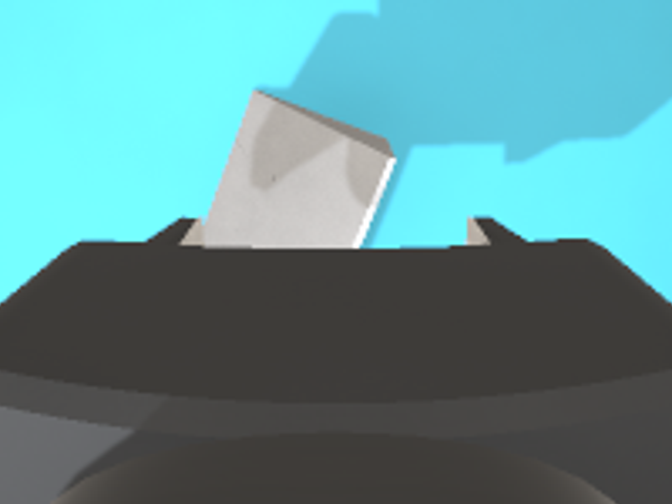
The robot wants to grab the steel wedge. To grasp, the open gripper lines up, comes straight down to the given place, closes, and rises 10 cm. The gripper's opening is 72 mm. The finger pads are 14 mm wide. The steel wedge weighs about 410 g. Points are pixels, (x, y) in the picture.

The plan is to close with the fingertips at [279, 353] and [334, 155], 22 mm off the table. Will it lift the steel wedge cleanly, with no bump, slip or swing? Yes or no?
No
